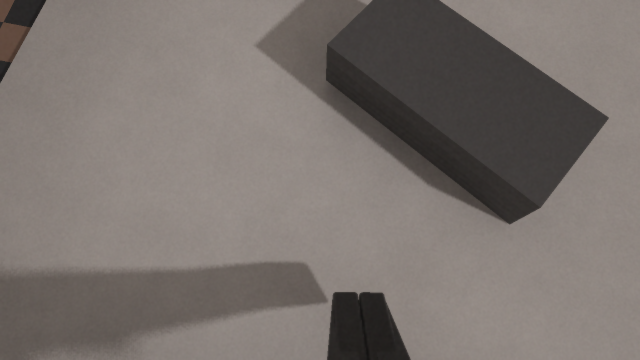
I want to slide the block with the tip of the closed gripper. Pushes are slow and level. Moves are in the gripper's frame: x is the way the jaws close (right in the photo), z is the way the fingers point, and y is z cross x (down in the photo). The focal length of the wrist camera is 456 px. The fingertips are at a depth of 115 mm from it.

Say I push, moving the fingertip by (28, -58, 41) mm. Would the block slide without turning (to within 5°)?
No
